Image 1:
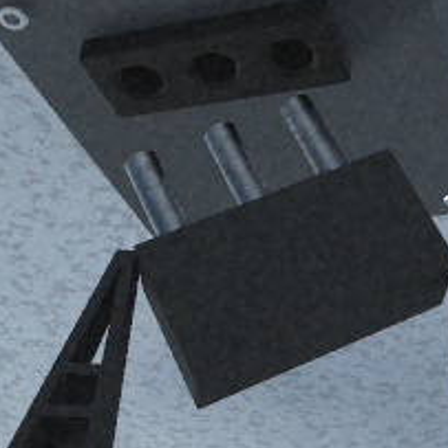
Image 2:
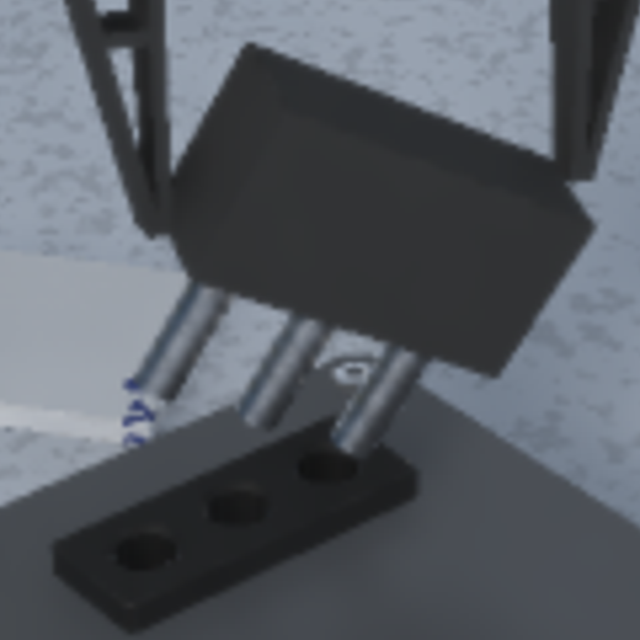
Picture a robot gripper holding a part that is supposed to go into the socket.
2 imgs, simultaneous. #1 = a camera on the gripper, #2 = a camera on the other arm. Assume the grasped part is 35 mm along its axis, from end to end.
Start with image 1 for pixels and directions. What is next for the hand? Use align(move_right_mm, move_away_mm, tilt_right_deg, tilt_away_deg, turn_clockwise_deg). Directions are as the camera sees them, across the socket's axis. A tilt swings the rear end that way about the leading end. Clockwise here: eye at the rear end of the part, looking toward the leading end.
align(-2.2, -0.3, -30, -1, -20)

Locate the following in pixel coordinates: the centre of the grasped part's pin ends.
[219, 132]

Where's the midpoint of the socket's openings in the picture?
[214, 71]

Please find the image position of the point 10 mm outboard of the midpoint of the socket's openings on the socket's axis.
[205, 123]

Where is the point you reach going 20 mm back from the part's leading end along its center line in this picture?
[278, 244]

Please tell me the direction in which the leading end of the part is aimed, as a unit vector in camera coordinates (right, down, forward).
[-0.44, -0.81, 0.39]

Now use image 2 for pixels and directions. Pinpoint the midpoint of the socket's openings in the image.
[238, 503]

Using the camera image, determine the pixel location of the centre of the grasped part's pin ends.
[255, 415]

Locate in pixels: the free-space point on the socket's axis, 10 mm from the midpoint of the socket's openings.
[234, 423]

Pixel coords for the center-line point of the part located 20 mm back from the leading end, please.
[350, 259]

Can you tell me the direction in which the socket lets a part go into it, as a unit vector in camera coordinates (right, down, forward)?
[-0.01, 0.78, 0.63]

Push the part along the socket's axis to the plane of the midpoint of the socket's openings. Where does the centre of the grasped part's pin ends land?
[259, 503]

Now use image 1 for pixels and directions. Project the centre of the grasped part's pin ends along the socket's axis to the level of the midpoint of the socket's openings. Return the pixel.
[228, 75]

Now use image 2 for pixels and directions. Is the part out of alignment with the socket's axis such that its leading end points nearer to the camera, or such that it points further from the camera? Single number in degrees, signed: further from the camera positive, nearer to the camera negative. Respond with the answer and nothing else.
-3.9

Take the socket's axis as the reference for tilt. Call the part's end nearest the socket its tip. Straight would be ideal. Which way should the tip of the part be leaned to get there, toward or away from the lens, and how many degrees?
Away from the lens, 3.9°
